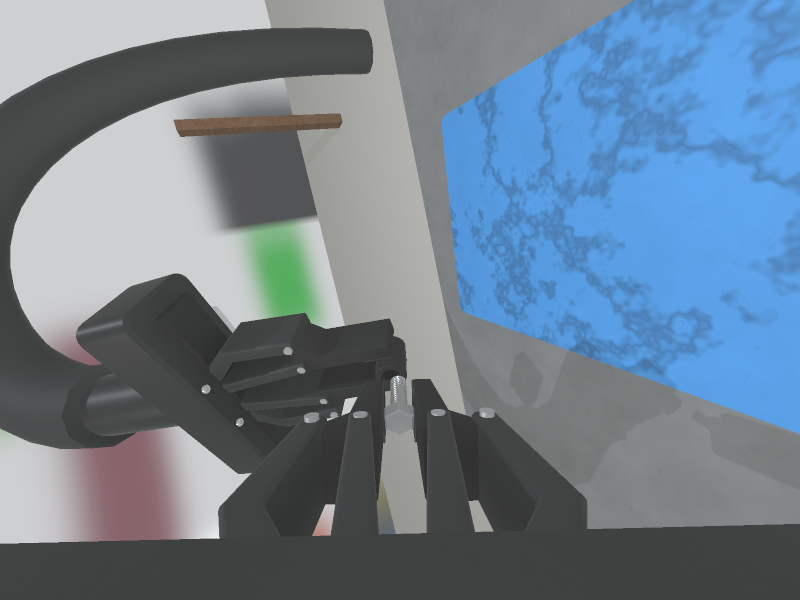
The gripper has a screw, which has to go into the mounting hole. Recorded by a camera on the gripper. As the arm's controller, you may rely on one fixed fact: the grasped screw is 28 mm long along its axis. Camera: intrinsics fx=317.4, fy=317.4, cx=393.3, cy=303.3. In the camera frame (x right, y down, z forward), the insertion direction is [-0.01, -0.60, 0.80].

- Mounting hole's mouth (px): x=391, y=376
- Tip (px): x=398, y=381
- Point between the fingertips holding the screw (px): x=398, y=403
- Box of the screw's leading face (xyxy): [390, 375, 405, 387]
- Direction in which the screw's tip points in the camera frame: [-0.01, -0.42, 0.91]
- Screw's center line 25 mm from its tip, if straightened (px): x=399, y=426
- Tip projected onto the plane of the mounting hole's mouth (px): x=397, y=369
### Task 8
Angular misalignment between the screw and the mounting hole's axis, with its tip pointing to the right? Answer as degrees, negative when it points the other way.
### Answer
0
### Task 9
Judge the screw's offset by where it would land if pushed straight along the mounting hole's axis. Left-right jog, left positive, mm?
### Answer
4 mm
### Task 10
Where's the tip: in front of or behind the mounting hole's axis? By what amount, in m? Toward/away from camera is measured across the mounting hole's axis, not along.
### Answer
In front, 0.006 m
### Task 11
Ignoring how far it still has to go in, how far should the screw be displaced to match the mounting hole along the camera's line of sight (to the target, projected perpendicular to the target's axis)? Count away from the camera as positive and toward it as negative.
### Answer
+6 mm
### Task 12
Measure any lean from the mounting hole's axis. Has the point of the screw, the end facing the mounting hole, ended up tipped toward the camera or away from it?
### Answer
Away from it
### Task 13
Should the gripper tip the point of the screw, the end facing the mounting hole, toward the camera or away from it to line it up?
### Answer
Toward the camera
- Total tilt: 12°
